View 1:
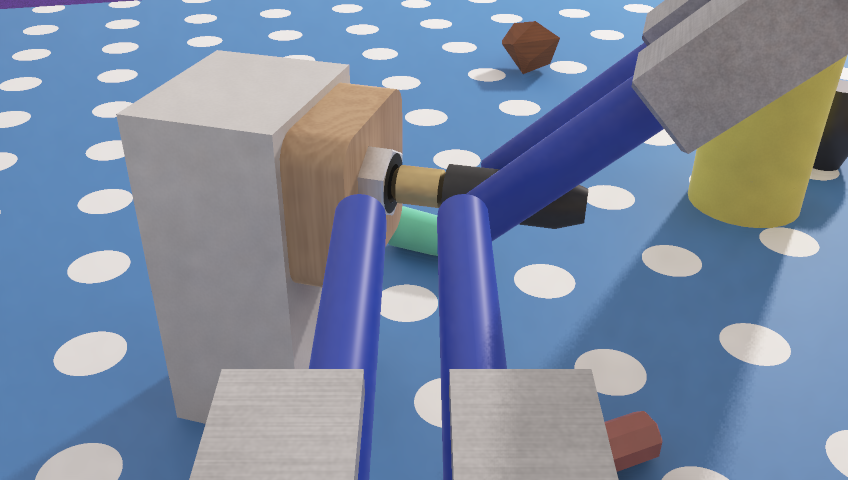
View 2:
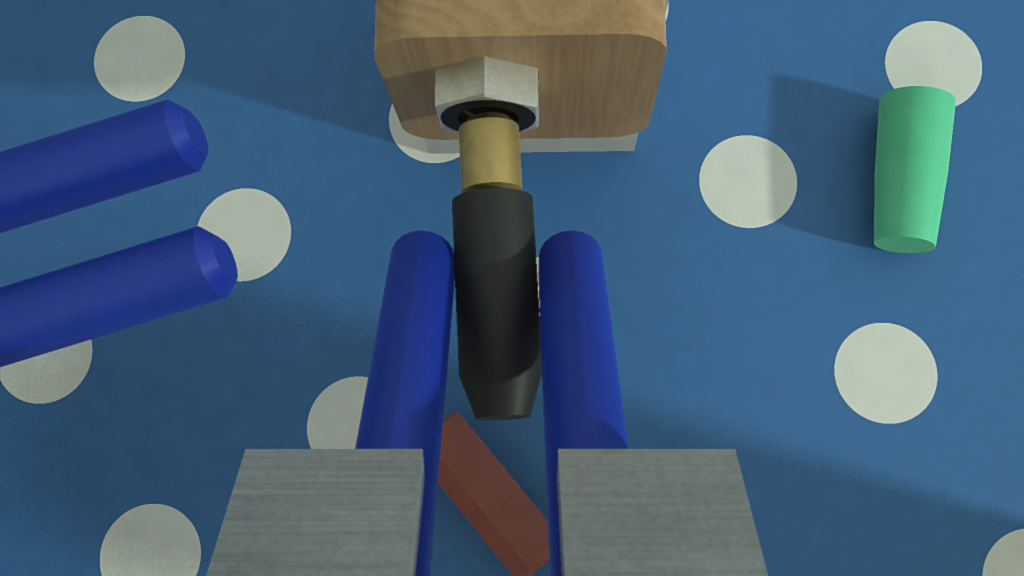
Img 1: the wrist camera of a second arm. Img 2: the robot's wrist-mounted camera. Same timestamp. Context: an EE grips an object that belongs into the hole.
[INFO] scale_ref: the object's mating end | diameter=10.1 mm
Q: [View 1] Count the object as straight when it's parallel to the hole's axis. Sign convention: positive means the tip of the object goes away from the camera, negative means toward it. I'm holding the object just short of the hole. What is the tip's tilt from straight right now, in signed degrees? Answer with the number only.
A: -3
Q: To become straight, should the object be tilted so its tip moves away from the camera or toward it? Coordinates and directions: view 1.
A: It should be tilted so its tip moves away from the camera.
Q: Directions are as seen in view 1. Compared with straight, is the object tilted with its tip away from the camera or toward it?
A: It's tilted with its tip toward the camera.
